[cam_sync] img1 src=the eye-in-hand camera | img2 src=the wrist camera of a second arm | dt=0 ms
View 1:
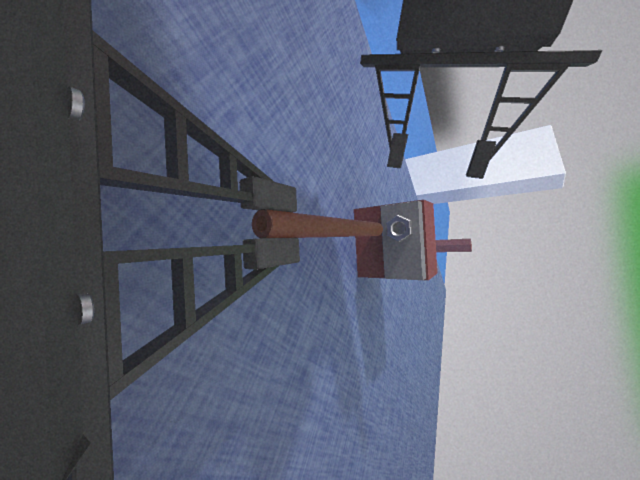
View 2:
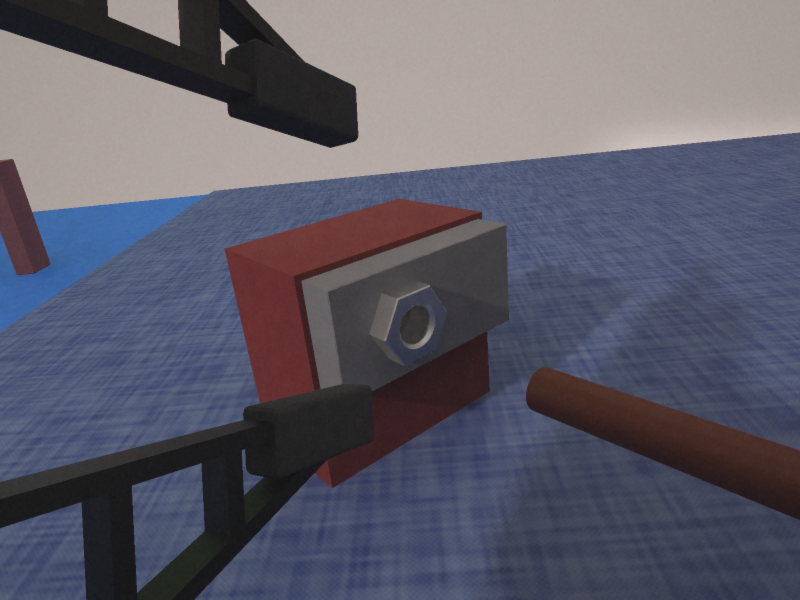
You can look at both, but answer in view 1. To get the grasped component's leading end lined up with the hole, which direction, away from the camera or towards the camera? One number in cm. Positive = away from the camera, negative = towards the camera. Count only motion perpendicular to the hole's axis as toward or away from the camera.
-0.4
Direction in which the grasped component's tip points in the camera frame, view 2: [-0.63, -0.18, 0.76]
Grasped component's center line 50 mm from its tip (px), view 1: [350, 228]
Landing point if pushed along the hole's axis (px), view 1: [393, 229]
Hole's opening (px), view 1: [398, 228]
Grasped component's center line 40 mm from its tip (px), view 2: [710, 451]
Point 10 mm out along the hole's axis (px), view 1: [394, 228]
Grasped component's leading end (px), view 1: [376, 229]
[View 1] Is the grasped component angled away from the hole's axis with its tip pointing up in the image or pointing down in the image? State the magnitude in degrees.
Down, 1 deg
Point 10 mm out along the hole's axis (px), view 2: [441, 335]
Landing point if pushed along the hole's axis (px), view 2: [420, 338]
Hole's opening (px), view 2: [417, 326]
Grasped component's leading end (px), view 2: [540, 389]
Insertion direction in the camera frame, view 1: [0.59, -0.04, 0.80]
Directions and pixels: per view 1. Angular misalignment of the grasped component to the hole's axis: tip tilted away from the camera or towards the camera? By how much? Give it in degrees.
Away, 3 deg
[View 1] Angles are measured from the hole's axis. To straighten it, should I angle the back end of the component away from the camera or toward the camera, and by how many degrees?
Away from the camera, 3 degrees
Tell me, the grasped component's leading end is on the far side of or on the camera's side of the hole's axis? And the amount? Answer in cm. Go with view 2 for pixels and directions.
Far side, 0.3 cm
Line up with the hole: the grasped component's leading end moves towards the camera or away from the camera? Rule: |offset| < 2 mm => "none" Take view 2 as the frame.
Towards
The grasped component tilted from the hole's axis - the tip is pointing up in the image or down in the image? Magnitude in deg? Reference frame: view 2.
Down, 2 deg
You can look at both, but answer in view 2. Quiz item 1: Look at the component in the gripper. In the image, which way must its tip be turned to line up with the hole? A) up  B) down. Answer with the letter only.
A
